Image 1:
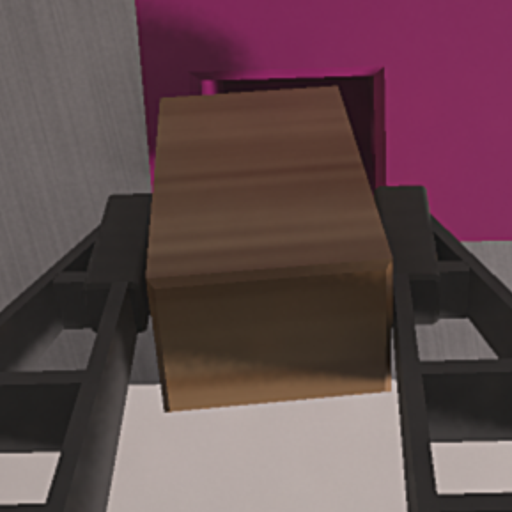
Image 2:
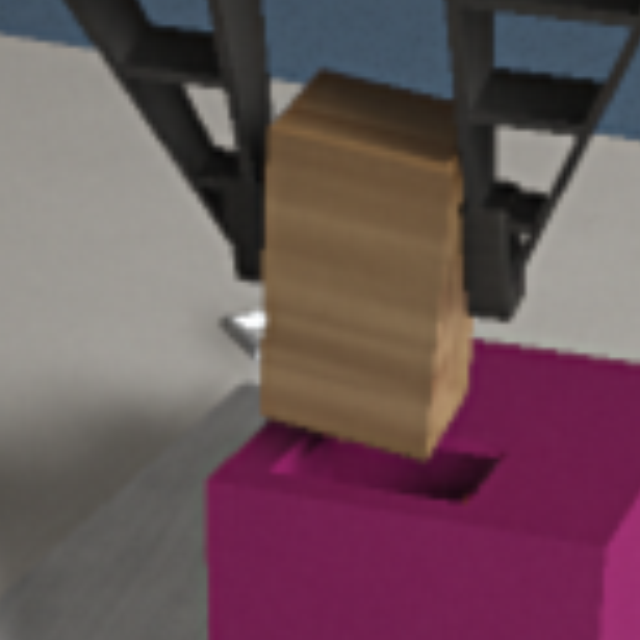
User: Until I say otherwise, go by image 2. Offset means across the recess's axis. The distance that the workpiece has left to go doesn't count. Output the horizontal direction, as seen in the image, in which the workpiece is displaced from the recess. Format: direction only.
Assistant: left
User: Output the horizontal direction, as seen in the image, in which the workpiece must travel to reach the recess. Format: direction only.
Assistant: right
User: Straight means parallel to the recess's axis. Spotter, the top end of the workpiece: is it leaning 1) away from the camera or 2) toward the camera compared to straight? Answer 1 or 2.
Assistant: 2
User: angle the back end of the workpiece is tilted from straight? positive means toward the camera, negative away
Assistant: +14°
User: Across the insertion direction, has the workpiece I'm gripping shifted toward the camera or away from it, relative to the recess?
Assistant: It has shifted away from the camera.
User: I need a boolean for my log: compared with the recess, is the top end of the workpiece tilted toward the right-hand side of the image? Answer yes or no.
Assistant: yes
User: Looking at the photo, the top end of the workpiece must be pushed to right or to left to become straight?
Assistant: left
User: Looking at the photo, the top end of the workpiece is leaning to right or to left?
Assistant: right
